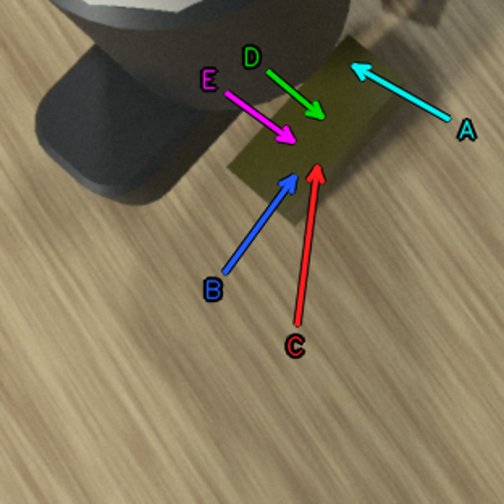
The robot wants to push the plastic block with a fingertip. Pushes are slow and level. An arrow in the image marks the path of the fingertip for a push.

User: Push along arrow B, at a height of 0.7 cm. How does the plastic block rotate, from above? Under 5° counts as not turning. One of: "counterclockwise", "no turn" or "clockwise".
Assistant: no turn
